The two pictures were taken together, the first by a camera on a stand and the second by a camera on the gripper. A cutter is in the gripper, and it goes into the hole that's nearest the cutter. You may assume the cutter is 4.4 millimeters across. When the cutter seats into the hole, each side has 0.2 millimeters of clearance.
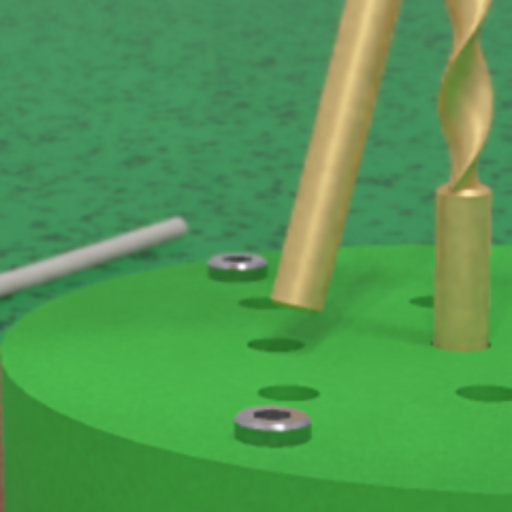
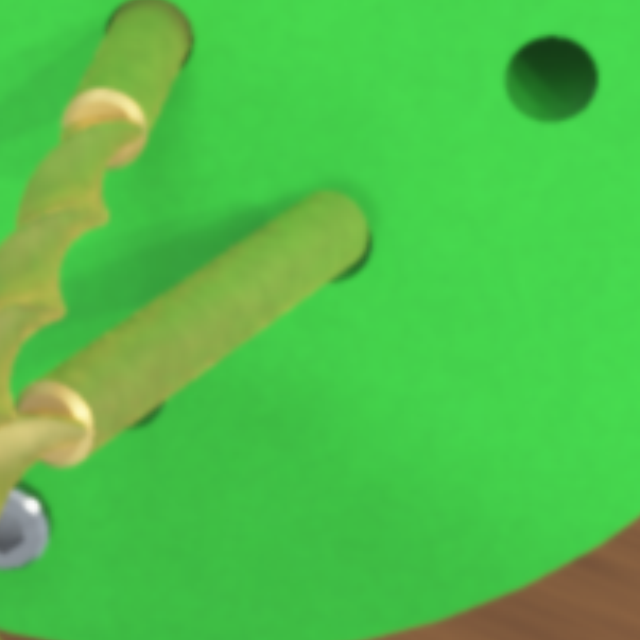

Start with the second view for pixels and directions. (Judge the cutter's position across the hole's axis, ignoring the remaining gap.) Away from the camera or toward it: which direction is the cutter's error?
Toward the camera.
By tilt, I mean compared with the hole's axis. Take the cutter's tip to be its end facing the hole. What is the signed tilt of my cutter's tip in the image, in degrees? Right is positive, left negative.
19°
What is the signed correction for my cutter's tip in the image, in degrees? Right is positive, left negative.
-19°
